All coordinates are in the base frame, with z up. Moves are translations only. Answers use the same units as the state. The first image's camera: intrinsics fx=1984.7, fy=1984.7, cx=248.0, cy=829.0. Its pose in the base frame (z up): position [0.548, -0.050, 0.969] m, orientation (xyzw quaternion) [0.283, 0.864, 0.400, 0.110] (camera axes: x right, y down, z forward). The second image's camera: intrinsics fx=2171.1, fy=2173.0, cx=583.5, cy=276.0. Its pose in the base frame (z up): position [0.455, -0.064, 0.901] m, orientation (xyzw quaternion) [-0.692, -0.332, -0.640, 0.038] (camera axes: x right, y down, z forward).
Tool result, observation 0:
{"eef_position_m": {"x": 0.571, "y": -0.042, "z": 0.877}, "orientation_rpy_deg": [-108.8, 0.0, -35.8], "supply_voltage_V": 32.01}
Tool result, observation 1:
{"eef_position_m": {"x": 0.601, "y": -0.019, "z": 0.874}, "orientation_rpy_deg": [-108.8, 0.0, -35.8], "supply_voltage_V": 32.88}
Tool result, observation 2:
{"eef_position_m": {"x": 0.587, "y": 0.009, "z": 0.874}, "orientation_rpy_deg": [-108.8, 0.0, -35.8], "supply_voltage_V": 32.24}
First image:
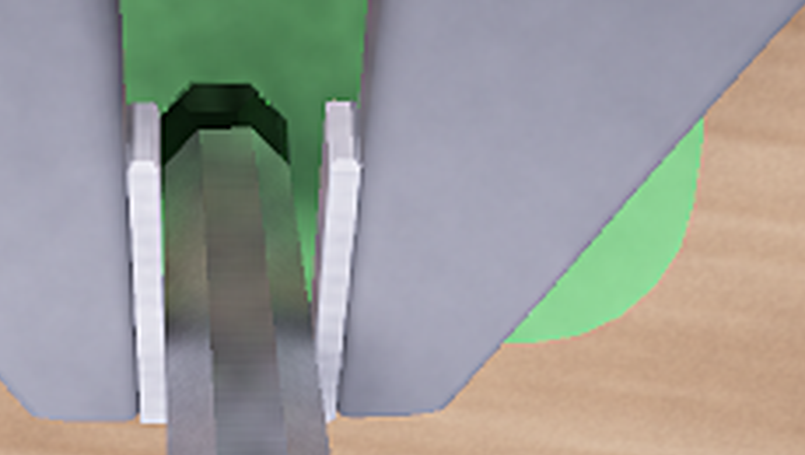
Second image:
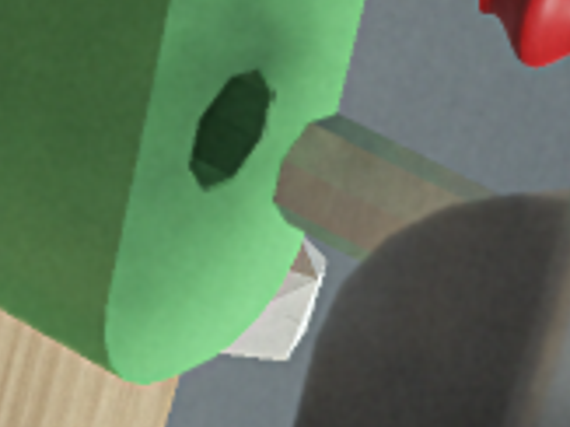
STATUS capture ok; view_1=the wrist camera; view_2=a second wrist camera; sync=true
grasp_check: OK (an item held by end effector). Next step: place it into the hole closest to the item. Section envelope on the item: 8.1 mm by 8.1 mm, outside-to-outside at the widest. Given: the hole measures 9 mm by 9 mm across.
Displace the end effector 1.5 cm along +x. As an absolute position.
{"x": 0.602, "y": 0.009, "z": 0.874}

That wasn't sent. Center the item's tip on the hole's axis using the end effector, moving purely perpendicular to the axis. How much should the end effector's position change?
{"x": 0.000, "y": 0.000, "z": 0.000}

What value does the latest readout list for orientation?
[-108.8, 0.0, -35.8]

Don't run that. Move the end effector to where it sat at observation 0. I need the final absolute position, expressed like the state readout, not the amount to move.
{"x": 0.571, "y": -0.042, "z": 0.877}
